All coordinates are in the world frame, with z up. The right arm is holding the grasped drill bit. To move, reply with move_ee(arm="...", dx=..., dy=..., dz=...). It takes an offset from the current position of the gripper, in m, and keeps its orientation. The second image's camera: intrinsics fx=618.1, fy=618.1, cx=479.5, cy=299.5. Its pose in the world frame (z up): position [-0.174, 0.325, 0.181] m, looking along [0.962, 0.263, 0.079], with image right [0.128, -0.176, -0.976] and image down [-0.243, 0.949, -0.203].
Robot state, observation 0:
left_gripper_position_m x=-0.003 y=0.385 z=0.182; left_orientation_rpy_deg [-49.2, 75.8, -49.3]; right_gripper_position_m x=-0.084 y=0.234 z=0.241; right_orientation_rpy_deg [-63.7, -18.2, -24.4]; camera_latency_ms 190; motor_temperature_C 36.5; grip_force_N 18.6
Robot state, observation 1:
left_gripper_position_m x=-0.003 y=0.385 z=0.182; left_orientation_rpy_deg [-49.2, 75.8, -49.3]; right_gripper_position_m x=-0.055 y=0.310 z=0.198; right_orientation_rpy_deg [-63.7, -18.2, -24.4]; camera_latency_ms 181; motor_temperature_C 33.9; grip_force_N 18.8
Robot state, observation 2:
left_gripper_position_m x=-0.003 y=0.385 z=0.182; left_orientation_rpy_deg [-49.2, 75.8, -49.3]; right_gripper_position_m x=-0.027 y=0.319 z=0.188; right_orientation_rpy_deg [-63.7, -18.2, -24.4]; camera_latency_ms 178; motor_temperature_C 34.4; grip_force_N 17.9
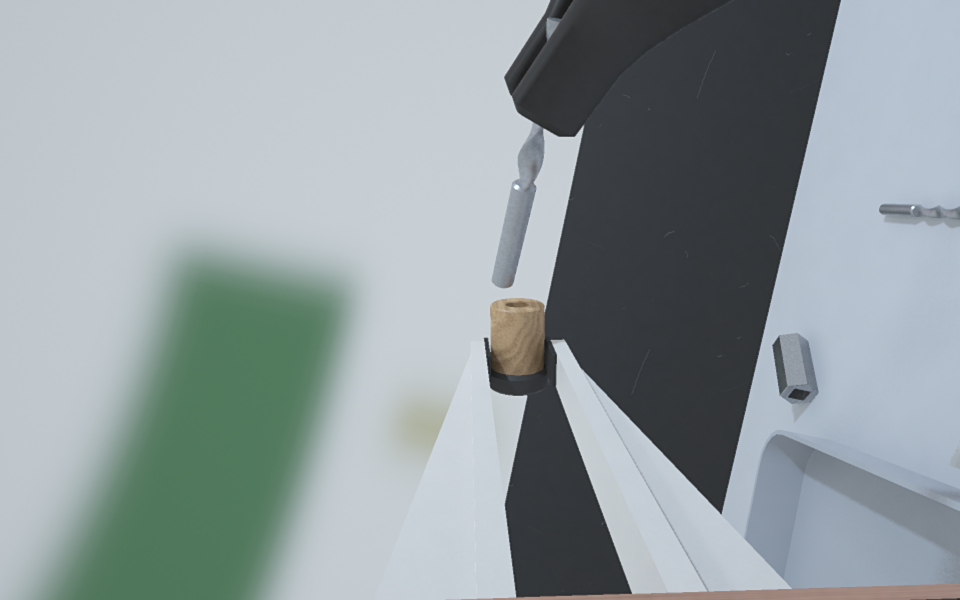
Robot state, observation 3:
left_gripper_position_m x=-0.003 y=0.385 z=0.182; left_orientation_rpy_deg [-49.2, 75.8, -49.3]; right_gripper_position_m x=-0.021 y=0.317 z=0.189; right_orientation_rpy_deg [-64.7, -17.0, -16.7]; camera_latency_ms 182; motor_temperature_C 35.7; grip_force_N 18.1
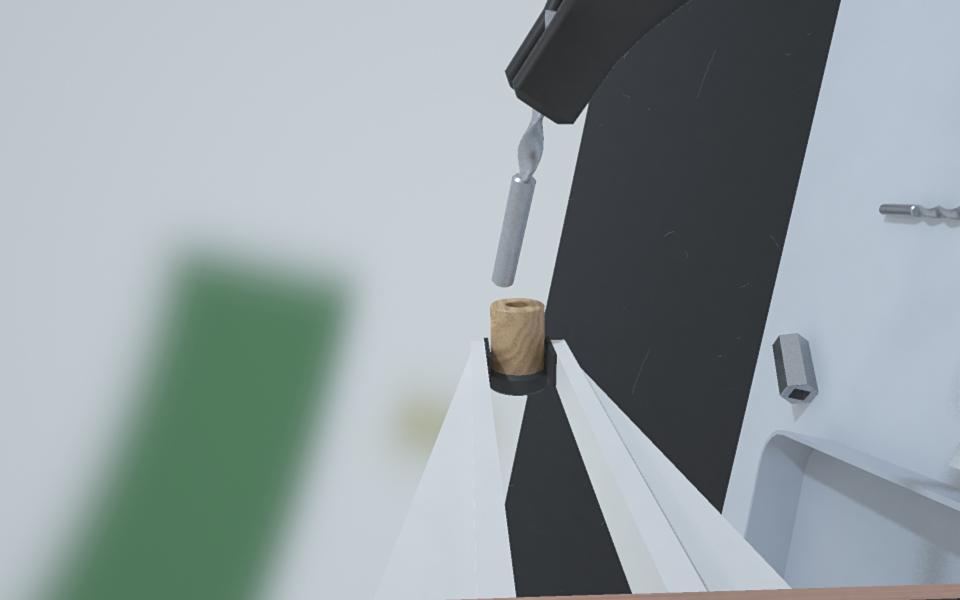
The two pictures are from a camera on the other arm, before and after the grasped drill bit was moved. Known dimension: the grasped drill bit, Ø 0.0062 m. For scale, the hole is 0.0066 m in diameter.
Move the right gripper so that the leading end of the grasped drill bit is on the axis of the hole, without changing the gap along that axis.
move_ee(arm="right", dx=0.002, dy=-0.001, dz=-0.004)
